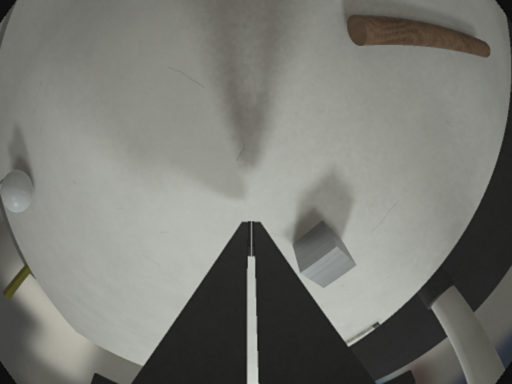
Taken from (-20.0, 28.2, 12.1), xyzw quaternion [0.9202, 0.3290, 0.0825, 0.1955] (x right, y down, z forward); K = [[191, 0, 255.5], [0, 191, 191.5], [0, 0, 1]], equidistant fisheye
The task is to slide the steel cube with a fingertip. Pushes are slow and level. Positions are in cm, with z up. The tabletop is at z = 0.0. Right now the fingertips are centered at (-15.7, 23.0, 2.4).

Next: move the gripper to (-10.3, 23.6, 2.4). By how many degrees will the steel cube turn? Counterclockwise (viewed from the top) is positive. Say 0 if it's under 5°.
0

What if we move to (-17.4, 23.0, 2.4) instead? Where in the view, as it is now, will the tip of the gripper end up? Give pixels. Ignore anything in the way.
(229, 211)

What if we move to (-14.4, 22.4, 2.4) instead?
(261, 242)
